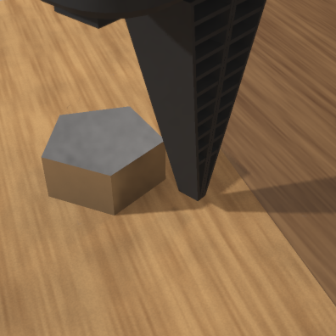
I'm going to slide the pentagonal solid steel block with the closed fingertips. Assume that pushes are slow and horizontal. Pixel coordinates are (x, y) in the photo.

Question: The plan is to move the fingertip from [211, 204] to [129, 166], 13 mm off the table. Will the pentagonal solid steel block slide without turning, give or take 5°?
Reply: Yes.
